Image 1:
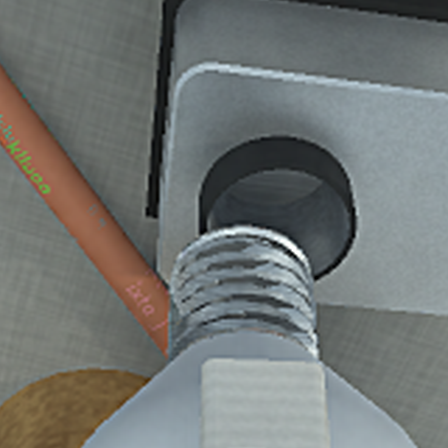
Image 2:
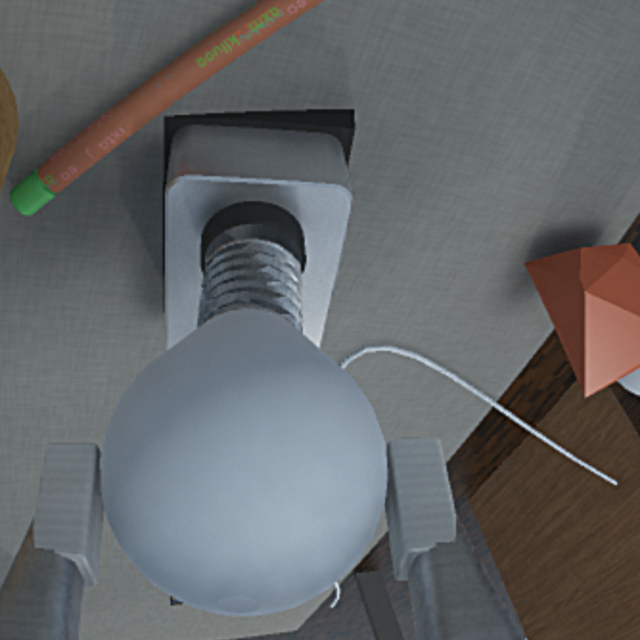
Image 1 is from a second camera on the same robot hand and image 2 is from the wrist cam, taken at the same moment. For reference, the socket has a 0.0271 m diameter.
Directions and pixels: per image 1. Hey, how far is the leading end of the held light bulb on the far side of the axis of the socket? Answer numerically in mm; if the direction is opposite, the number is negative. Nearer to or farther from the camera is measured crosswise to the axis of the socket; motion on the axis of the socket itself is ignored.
-1

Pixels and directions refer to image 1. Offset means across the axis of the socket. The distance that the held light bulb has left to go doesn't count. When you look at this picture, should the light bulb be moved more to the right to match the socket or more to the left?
right
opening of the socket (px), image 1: (278, 230)
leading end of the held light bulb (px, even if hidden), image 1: (241, 276)
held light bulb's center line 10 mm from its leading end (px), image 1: (242, 316)
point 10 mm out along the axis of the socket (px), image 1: (281, 264)
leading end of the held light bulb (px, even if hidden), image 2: (252, 274)
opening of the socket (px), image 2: (253, 261)
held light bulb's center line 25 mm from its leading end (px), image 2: (249, 345)
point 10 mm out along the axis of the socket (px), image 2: (253, 286)
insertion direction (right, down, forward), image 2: [-0.04, -0.76, 0.65]
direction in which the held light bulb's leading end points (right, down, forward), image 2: [0.01, -0.76, 0.65]
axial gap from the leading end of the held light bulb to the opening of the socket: 13 mm
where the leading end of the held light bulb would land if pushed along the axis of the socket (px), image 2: (251, 241)
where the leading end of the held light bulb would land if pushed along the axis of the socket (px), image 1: (239, 230)

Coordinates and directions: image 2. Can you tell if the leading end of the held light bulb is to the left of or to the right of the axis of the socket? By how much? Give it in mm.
0 mm
